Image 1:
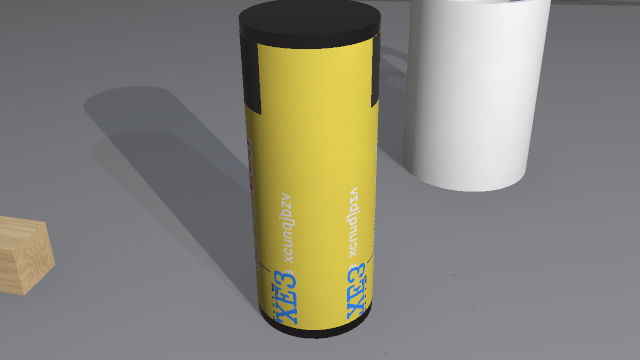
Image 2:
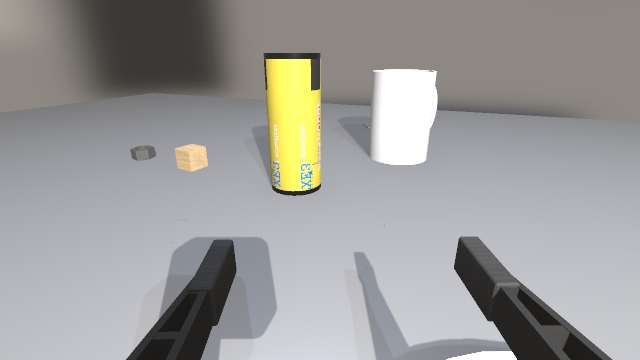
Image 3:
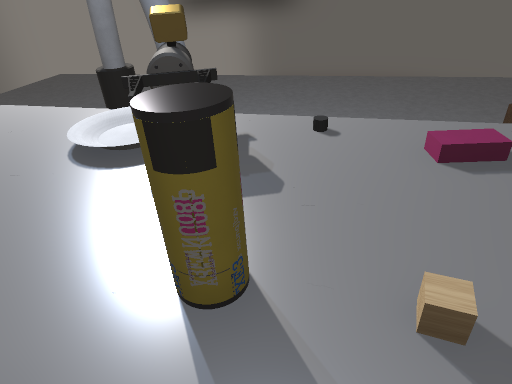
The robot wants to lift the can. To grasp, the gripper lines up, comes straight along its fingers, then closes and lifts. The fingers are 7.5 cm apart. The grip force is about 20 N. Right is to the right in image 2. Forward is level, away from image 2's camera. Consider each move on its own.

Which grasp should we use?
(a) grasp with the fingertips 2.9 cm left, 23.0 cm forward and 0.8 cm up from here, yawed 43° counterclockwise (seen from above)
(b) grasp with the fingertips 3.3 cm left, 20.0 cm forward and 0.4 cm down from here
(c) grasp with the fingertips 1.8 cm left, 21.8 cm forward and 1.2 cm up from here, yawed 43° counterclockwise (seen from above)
(a)

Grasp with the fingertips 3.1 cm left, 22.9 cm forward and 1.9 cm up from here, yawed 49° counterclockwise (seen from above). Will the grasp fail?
No.

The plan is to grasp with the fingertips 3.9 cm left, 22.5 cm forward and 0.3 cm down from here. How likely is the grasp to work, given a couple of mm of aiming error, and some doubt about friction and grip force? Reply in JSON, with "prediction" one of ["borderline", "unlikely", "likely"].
{"prediction": "likely"}
